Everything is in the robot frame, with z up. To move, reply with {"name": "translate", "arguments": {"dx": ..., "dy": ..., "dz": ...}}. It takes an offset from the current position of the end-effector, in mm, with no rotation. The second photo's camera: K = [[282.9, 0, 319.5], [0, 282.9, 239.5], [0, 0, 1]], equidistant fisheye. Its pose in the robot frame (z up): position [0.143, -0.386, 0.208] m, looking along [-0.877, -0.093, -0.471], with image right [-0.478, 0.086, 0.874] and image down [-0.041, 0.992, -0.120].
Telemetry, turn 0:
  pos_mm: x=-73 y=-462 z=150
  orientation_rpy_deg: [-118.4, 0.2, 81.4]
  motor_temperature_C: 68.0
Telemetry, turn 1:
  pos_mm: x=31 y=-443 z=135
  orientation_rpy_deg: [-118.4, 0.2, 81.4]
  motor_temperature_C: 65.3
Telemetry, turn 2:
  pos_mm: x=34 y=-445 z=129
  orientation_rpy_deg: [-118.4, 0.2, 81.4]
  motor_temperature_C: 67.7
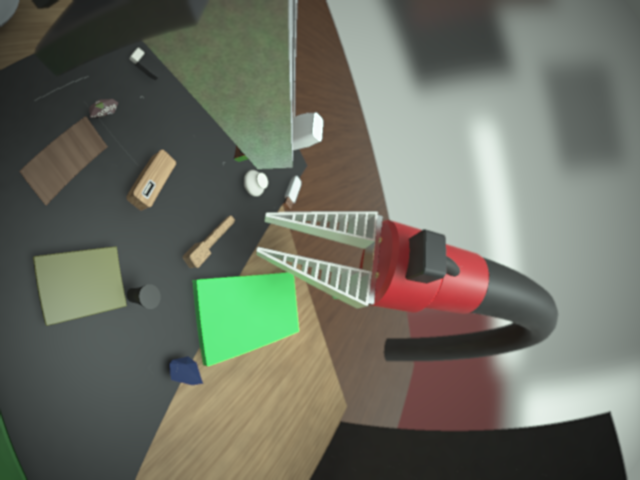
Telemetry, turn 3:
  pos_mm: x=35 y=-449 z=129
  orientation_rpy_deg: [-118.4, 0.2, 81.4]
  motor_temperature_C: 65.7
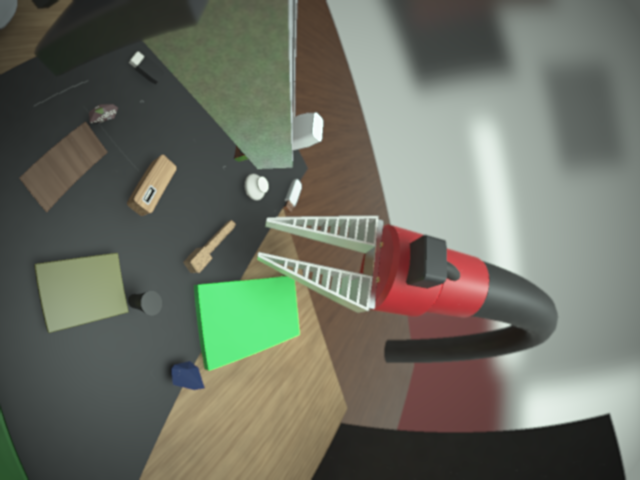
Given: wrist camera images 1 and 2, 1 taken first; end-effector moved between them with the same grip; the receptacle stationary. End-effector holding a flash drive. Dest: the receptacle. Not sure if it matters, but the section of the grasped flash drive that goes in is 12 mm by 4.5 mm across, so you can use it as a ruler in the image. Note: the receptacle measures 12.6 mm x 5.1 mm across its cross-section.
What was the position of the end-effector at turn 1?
x=31 y=-443 z=135
